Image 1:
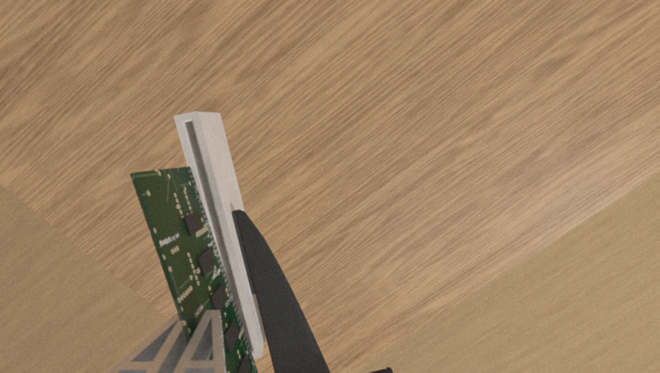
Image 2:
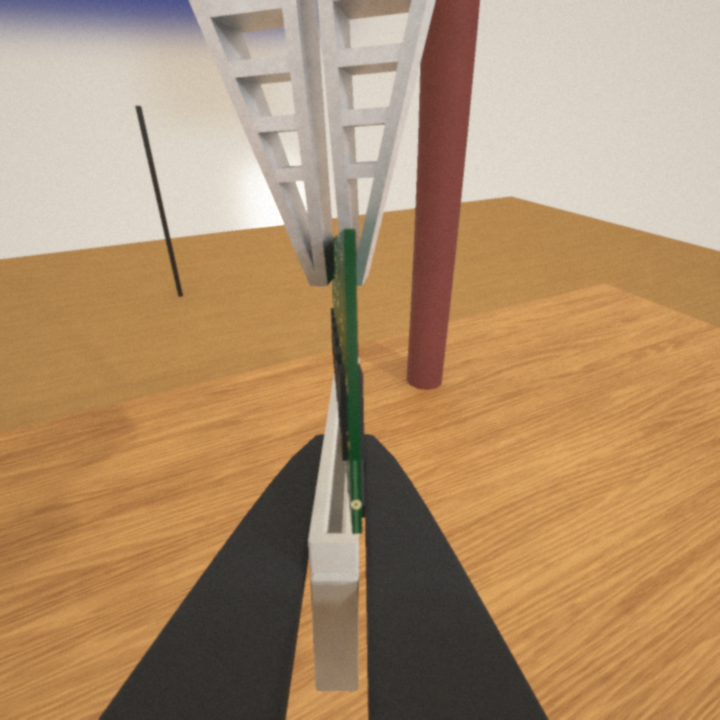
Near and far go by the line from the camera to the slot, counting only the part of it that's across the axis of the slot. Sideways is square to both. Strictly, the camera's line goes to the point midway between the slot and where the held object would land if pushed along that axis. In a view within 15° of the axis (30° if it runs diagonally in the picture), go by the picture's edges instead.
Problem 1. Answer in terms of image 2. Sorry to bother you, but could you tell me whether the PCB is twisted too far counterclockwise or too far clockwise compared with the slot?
Counterclockwise
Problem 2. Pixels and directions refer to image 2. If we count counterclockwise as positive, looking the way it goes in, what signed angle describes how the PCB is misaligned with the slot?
5°
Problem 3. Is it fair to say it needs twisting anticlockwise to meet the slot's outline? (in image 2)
No
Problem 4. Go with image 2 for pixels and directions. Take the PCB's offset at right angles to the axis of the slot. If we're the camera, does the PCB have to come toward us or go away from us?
away from us
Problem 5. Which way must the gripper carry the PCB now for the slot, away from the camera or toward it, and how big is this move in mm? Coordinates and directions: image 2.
Away from the camera, 16 mm.
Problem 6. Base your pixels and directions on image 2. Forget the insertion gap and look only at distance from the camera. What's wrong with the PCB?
Too close to the camera.
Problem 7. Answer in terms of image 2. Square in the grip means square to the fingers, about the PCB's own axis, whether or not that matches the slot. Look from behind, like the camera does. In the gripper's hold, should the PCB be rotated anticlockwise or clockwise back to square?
It should be rotated clockwise by 16 degrees.
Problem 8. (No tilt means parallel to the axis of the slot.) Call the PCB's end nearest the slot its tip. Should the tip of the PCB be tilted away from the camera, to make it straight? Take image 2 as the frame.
Yes
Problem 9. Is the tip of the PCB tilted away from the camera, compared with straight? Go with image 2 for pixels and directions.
No
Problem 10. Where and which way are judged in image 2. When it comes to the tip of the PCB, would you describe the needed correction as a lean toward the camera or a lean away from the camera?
Away
